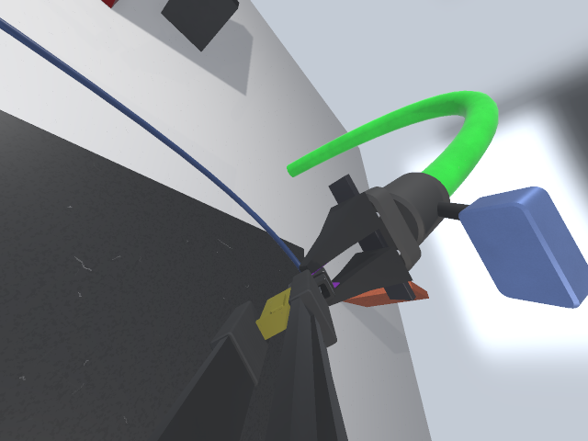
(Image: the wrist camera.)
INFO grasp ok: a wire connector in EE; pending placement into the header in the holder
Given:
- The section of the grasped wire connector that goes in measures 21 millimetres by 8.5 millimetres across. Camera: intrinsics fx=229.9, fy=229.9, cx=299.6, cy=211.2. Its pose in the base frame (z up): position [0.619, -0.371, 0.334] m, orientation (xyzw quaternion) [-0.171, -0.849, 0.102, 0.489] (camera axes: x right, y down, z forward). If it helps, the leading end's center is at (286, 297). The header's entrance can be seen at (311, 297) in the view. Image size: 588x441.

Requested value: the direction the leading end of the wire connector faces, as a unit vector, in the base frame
[-0.87, 0.00, -0.49]
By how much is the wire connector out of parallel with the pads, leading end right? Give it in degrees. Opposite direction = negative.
0
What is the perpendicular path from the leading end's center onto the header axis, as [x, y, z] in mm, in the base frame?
[-6.0, 8.2, 10.6]
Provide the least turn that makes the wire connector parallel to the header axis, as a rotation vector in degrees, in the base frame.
[0, 0, 0]
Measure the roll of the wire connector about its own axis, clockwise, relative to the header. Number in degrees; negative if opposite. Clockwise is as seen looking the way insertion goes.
0
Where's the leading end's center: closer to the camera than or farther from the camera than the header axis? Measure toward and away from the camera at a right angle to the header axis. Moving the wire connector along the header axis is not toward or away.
Closer
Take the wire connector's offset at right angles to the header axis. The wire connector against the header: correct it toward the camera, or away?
away
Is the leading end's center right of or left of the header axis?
Left
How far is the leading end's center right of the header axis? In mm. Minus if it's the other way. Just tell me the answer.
-14.5
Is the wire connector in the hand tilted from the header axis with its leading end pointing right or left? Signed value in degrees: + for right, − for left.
0
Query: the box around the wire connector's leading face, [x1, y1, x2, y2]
[266, 282, 306, 313]
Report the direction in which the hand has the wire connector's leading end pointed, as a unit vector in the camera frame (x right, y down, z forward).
[0.01, 0.00, 1.00]
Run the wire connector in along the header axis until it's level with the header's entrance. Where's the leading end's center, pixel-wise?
(287, 292)
